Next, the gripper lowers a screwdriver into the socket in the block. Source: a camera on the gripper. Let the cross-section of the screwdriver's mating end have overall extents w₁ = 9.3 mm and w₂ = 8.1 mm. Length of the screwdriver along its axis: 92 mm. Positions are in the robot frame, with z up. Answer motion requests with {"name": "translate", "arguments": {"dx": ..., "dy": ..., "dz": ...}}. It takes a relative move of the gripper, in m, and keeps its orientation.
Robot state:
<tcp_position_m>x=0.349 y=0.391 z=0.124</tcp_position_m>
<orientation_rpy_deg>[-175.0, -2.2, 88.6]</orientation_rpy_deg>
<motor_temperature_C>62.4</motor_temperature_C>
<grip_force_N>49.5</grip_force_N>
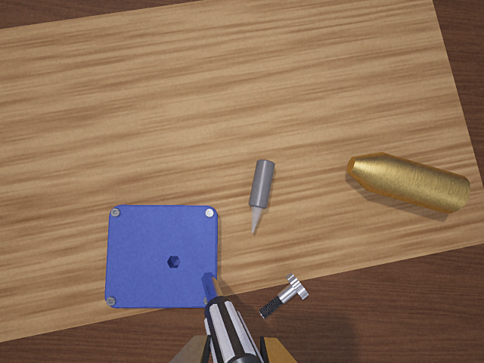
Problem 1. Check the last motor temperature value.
62.4 C
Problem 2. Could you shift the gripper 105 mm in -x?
{"name": "translate", "arguments": {"dx": -0.105, "dy": 0.000, "dz": 0.000}}
